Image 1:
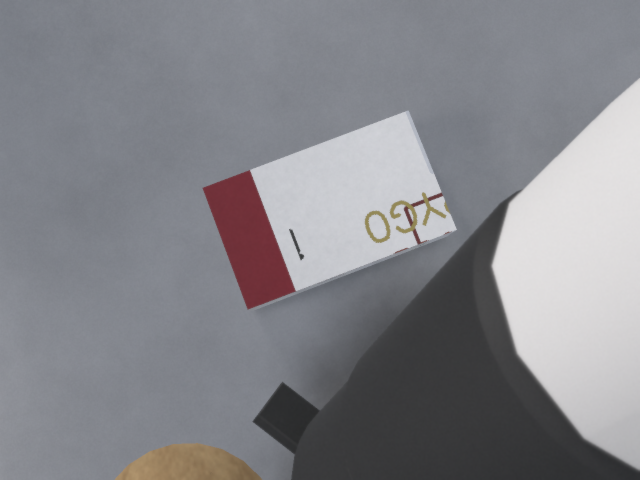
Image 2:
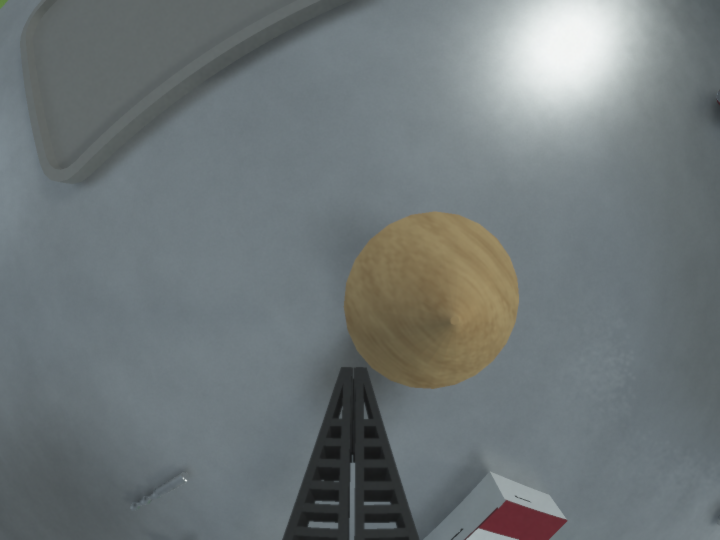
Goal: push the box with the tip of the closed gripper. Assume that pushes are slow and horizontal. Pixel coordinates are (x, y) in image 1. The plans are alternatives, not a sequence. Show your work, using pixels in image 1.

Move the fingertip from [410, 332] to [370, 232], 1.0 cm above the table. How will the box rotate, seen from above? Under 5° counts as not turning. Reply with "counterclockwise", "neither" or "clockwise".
Center of mass: [328, 213]
Looking along the push, its line passes 1.4 cm right of the center of mass.
Pushing on the right turns it counterclockwise.
Answer: counterclockwise

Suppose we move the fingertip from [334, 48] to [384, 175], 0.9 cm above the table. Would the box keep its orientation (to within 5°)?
Center of mass: [328, 213]
Looking along the push, its line passes 2.9 cm left of the center of mass.
Pushing on the left turns it clockwise.
Answer: No.

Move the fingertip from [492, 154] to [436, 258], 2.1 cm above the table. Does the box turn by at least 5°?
Center of mass: [328, 213]
Looking along the push, its line passes 5.0 cm left of the center of mass.
Pushing on the left turns it clockwise.
Answer: Yes.

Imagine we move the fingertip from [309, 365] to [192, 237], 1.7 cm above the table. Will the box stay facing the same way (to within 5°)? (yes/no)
Center of mass: [328, 213]
Looking along the push, its line passes 5.0 cm left of the center of mass.
Pushing on the left turns it clockwise.
Answer: no

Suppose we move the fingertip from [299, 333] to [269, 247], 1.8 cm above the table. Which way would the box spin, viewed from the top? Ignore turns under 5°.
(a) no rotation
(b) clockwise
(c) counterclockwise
Center of mass: [328, 213]
Looking along the push, its line passes 2.9 cm left of the center of mass.
Pushing on the left turns it clockwise.
Answer: b
